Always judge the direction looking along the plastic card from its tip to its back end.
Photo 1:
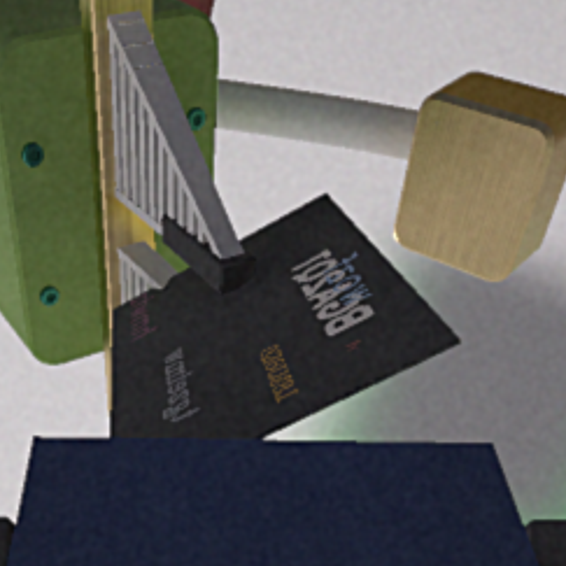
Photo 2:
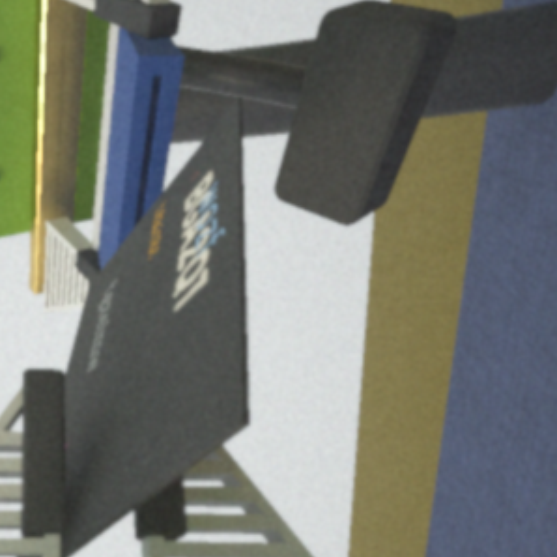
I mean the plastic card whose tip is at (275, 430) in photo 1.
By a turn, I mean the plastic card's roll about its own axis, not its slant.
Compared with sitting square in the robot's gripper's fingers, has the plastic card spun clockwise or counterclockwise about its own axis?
counterclockwise
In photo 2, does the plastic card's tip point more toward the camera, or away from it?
away
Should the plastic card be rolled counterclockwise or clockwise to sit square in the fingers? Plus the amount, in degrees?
clockwise, 27°
